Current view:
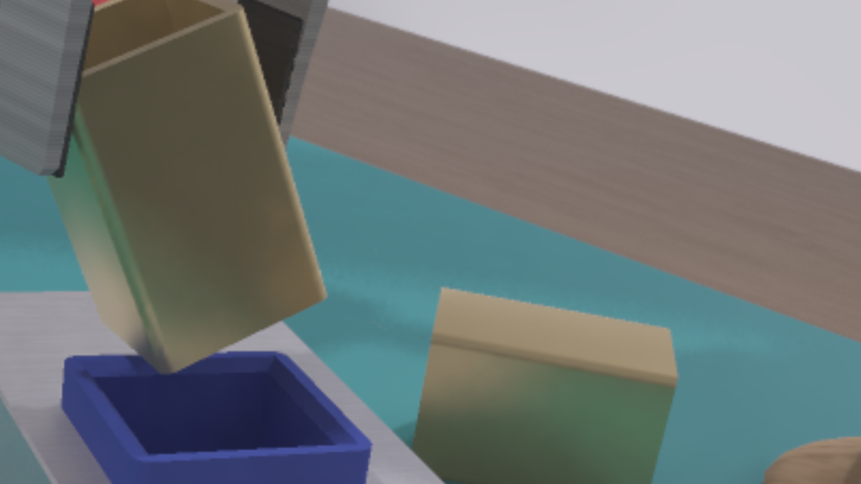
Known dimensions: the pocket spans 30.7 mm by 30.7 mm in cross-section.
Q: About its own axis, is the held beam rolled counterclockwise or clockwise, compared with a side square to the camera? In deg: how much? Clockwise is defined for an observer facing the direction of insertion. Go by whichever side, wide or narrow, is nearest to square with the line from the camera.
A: counterclockwise, 16°
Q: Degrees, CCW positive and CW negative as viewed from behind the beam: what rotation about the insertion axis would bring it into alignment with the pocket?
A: -4°
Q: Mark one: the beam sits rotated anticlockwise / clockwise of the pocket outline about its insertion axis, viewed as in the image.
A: anticlockwise
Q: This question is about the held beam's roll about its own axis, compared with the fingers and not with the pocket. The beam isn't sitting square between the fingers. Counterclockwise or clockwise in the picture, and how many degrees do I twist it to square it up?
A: Counterclockwise, 26°
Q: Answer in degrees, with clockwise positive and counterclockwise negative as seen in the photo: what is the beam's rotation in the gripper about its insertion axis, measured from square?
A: +26°
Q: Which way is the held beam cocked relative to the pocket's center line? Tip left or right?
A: right
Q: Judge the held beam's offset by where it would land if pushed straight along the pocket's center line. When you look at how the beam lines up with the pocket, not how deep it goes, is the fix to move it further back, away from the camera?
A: No
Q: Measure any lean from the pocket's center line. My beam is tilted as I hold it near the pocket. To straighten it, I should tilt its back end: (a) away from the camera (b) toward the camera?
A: a
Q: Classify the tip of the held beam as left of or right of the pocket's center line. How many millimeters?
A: left, 2.4 mm
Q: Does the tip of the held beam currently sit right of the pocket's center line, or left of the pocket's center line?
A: left
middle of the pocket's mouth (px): (215, 401)
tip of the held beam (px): (211, 307)
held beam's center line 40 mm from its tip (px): (132, 73)
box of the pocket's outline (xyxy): [93, 360, 342, 448]
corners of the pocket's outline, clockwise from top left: (93, 365), (269, 360), (342, 438), (153, 448)
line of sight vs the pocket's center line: 67°
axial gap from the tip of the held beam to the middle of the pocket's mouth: 10.4 mm
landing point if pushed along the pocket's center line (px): (204, 366)
